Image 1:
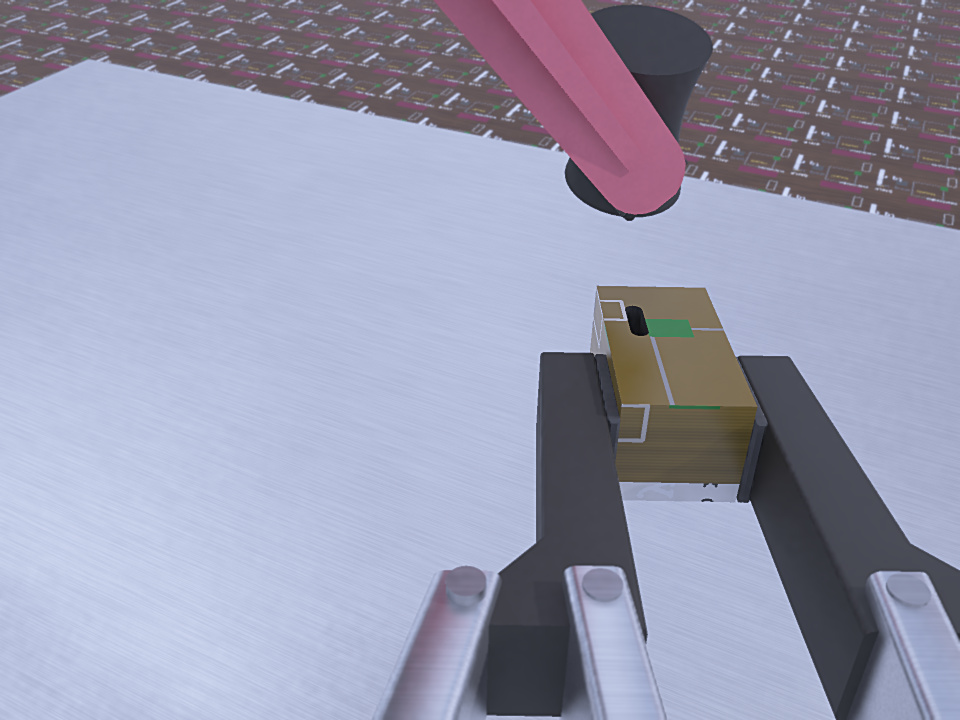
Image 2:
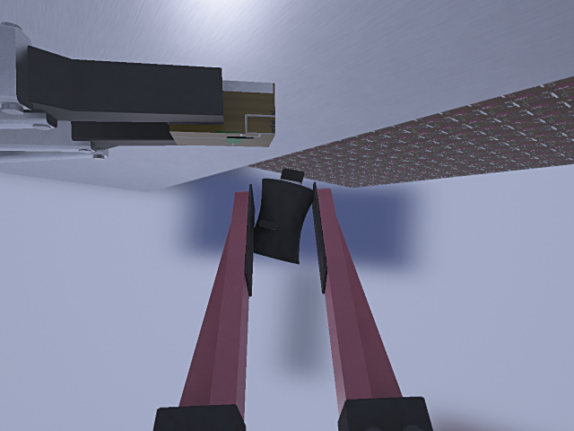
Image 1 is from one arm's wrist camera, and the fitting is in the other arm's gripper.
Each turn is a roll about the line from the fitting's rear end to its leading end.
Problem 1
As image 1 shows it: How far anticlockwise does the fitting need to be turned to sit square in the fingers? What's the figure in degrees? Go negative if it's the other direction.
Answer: -21.7

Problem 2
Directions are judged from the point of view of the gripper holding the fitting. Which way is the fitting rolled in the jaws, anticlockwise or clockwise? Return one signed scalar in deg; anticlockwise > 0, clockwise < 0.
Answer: 21.7
